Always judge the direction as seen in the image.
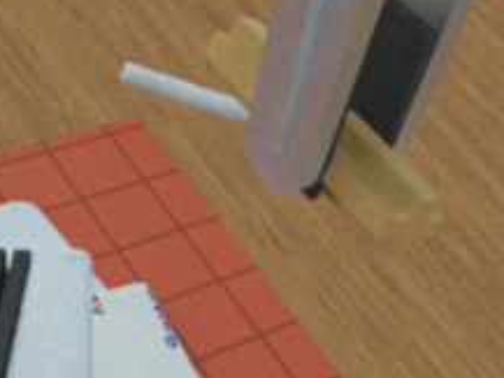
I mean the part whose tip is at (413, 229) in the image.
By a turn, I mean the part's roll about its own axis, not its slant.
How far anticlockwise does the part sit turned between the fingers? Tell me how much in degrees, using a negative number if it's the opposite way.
-17
